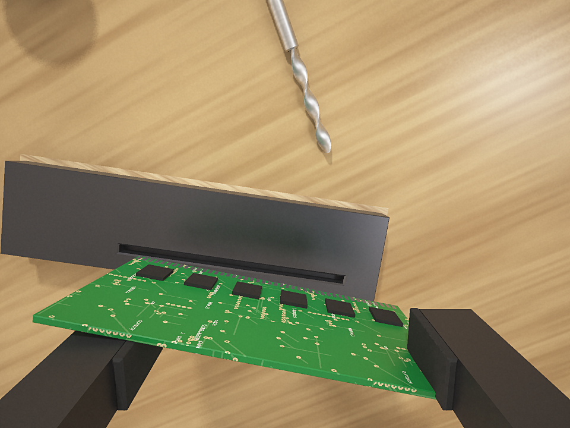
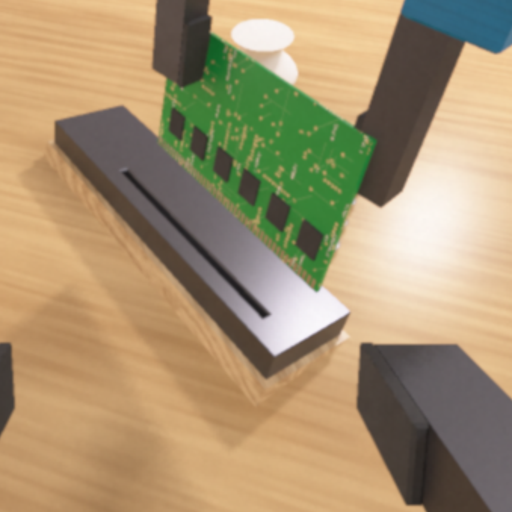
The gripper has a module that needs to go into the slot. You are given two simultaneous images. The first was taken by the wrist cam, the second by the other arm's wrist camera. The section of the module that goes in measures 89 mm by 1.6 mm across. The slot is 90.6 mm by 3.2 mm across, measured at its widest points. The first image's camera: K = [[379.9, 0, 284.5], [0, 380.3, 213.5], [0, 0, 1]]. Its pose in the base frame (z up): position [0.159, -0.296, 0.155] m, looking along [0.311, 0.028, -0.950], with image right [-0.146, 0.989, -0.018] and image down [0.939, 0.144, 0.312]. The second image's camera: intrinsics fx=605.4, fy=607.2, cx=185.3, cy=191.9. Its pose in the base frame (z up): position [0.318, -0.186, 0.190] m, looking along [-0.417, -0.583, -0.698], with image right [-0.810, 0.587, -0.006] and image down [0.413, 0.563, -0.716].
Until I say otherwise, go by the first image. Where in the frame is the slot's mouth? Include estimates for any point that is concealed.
[232, 264]
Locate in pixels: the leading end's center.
[267, 283]
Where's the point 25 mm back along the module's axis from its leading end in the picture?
[262, 309]
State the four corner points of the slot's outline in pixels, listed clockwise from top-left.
[120, 244], [342, 276], [341, 284], [119, 252]
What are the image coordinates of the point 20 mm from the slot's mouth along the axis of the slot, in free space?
[224, 280]
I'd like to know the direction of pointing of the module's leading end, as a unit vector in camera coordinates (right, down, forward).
[0.02, -0.11, 0.99]
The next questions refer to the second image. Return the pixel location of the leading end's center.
[227, 207]
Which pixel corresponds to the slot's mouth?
[187, 234]
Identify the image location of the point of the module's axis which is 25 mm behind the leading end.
[241, 146]
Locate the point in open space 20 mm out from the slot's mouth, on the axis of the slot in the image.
[195, 193]
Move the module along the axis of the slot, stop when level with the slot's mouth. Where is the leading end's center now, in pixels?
[216, 257]
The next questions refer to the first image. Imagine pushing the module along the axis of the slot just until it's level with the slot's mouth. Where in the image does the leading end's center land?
[270, 264]
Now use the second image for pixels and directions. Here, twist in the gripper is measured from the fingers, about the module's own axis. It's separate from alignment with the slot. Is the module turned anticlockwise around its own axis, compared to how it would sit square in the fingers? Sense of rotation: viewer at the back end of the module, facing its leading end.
no
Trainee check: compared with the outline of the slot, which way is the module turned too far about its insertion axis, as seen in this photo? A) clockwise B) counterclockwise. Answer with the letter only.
A
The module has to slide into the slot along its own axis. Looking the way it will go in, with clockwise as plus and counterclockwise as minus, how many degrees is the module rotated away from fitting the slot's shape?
+2°
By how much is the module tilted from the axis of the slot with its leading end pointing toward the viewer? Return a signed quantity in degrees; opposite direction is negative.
2
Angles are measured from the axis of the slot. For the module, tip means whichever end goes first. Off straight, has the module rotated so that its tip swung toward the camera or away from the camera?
Toward the camera
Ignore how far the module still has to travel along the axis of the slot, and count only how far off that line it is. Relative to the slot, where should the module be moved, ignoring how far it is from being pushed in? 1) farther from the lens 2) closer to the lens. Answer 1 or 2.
1
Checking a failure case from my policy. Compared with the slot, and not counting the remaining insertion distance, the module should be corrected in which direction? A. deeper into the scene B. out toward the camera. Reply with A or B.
A
